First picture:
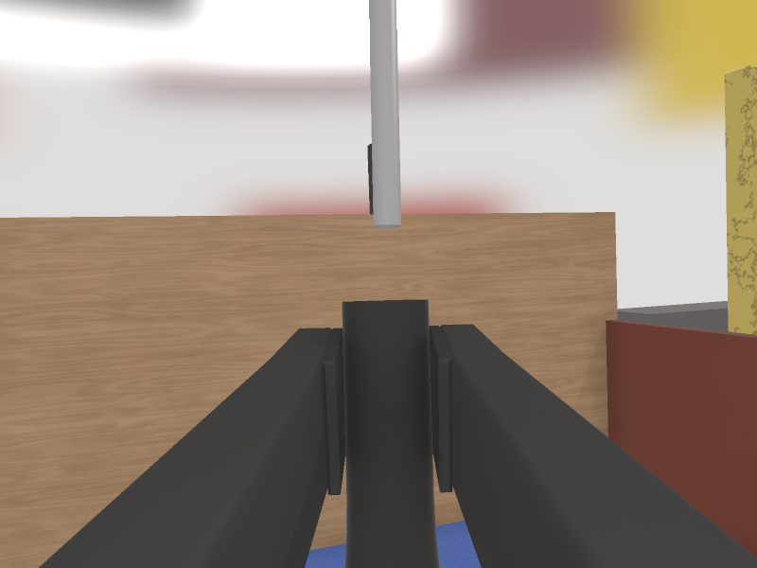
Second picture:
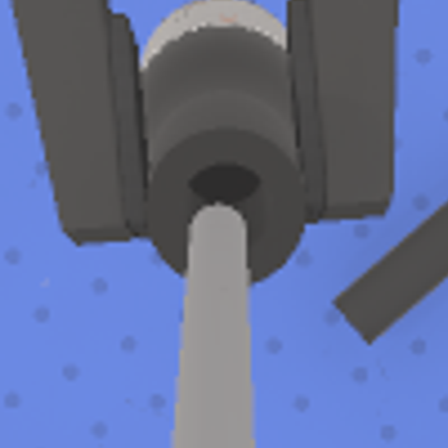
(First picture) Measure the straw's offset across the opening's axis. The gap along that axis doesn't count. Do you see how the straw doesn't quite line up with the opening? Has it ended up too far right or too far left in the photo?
It's ended up too far right.
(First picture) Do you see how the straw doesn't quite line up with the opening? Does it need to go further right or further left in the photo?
It needs to go further left.
